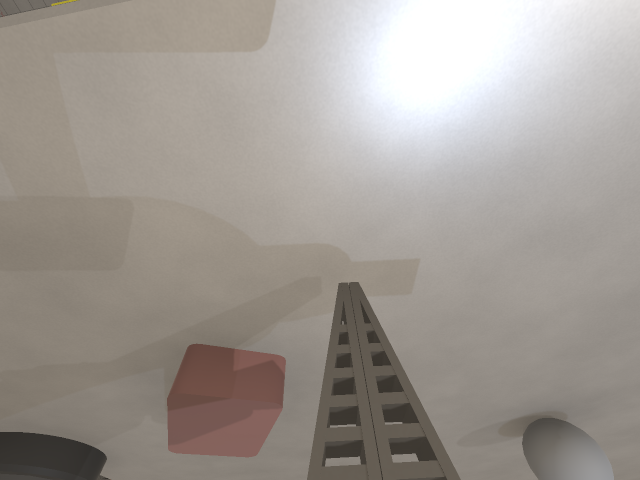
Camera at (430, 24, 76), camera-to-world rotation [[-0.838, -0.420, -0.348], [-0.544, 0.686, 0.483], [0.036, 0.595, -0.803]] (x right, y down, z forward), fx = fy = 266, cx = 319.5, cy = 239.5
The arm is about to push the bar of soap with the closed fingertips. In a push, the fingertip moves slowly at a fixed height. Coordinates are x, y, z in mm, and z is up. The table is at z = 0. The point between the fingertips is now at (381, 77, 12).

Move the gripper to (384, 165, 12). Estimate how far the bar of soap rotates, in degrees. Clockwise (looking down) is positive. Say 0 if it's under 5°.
0

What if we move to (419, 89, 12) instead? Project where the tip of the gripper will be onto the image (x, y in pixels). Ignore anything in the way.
(230, 271)

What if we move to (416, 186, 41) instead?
(132, 470)

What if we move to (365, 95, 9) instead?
(351, 325)
